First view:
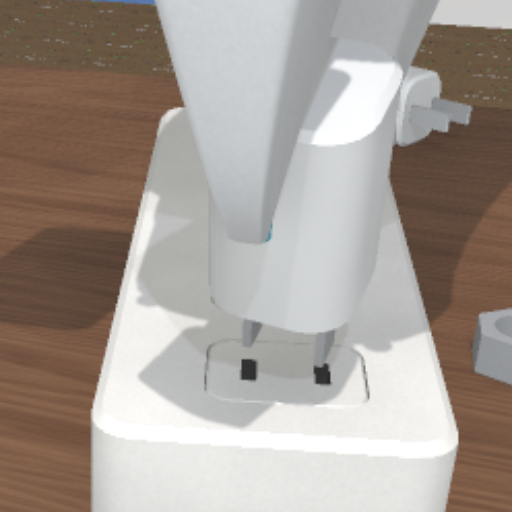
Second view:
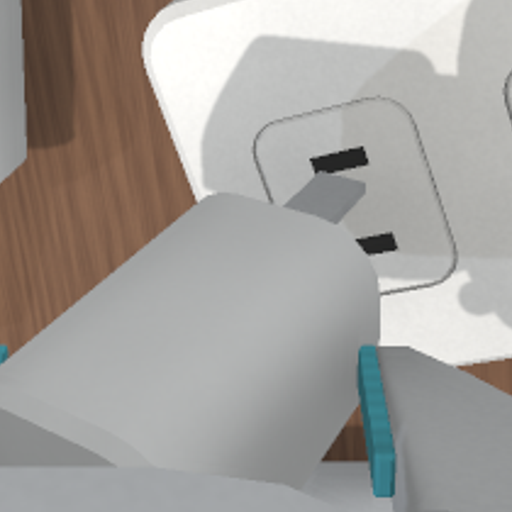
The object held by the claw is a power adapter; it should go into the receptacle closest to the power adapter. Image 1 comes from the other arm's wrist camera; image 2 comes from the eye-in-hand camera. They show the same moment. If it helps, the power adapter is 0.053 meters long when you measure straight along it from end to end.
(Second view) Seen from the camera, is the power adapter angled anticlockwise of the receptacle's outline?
No
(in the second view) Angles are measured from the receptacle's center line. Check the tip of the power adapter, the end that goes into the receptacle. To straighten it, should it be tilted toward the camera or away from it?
Away from it
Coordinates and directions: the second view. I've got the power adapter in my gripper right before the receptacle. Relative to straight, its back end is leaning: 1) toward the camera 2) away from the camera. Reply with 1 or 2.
2
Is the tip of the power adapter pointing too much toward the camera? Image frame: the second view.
Yes
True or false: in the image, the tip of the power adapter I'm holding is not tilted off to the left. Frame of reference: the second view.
True
